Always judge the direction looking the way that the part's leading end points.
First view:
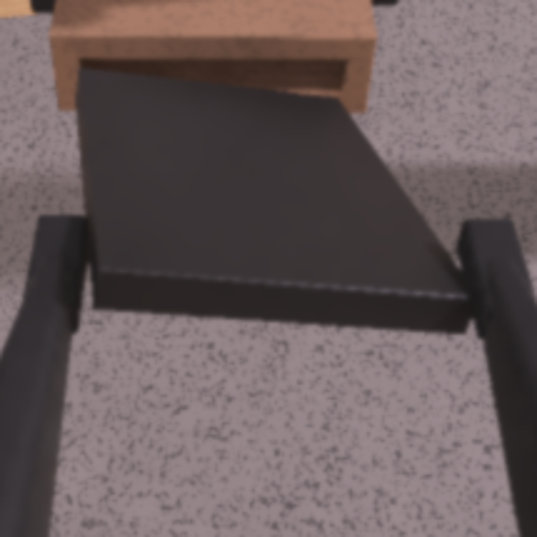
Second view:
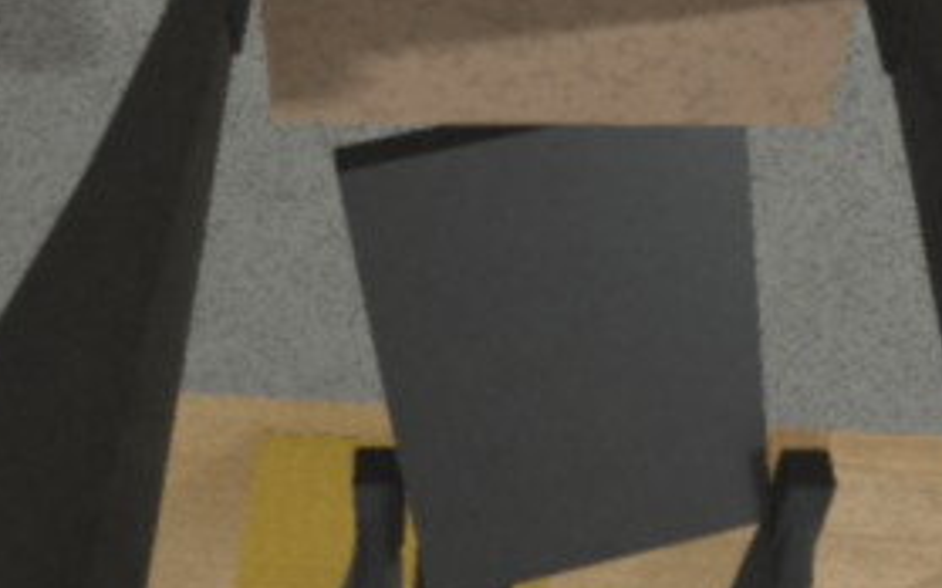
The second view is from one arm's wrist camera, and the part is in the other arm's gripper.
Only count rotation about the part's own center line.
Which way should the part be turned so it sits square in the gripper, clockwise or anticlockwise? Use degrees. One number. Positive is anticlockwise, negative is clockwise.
9.6
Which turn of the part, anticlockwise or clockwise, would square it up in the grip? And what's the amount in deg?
9.6° anticlockwise
